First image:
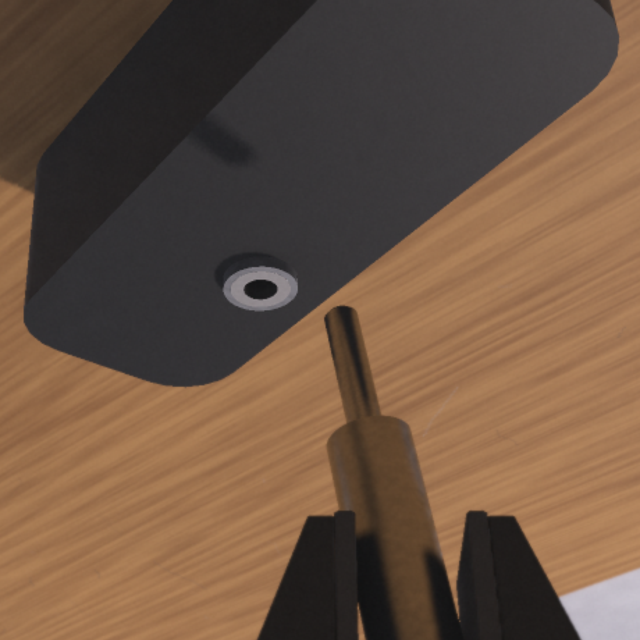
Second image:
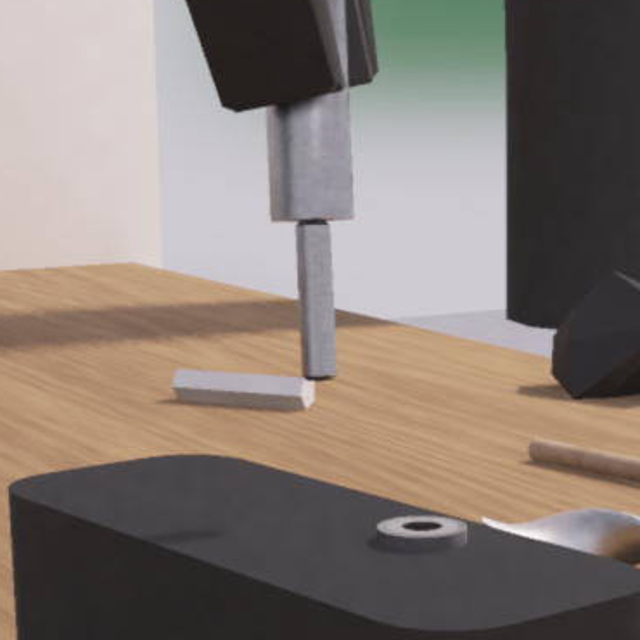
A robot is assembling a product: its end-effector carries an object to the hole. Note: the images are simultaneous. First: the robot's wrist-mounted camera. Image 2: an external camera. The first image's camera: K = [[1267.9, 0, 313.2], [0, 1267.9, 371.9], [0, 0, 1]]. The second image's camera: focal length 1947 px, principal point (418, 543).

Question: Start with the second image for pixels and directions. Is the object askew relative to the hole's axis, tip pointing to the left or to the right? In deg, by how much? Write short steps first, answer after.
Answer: Tip at (319, 380)
20 mm back along its center line: (311, 202)
If it were straight, that would be at (316, 202)
The difference has a component of 5.8 px to the left
At about 8.97 px/mm, that's 5.8 / 8.97 = 0.6 mm
Its rear end leans asin(0.6 / 20) = 2° that way, so its tip points to the right
Answer: 2 deg right
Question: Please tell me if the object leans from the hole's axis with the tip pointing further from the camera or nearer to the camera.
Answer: Nearer
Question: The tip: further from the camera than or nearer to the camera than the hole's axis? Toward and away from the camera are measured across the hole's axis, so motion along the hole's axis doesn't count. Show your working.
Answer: The second image: tip at (319, 380), hole at (422, 526)
The first image: tip at (340, 313), hole at (260, 289)
Let g be the gap along the axis, d the offset away from the second image's camera, and s the offset to the right in the second image
s ≈ -11.2 mm
In the second image it looks 16.6 mm out along the axis: 0.97 g + 0.24 d + 0.01 s = 16.6
In the first image it looks 9.2 mm across the axis (right is positive): 0.97 d + 0.26 s = 9.2
Solving: g = 14.1 mm, d = 12.5 mm
Answer: Further
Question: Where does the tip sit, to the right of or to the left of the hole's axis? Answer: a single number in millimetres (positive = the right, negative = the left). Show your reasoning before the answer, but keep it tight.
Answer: Tip at (319, 380), hole at (422, 526)
Gap along the axis ≈ 14.1 mm
Pushed straight in, it lands at (321, 501)
Its miss has a component of 99.9 px to the left
Scale that way ≈ 8.91 px/mm
Offset = 99.9 / 8.91 = 11.2 mm
Answer: -11.2
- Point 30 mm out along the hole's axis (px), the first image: (267, 492)
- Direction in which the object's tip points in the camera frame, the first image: [-0.16, -0.80, 0.58]
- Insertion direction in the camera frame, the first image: [-0.05, -0.84, 0.54]
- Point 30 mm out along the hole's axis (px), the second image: (421, 250)
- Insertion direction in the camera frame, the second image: [0.00, 0.97, 0.25]
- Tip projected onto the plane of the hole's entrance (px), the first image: (333, 219)
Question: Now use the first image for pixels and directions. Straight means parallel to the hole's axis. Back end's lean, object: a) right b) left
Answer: a
